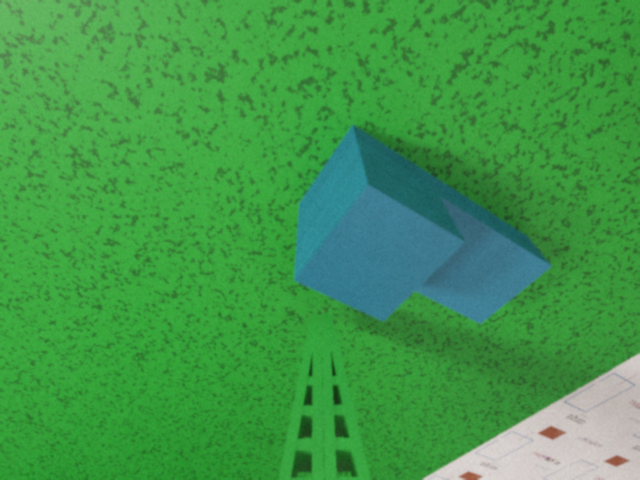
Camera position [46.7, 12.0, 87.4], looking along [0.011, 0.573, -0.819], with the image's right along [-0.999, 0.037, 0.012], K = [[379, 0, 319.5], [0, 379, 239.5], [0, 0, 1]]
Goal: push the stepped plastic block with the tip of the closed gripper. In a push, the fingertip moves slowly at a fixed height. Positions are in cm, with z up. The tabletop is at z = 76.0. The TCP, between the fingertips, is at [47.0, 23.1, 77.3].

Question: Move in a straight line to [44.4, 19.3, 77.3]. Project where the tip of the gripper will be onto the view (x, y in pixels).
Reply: [397, 242]

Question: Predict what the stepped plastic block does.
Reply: It slides along with almost no turn.

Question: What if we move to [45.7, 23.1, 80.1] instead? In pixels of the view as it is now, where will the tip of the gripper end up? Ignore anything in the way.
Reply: [362, 388]

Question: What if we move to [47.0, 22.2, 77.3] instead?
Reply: [320, 310]

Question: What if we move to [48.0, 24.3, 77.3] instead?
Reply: [297, 346]
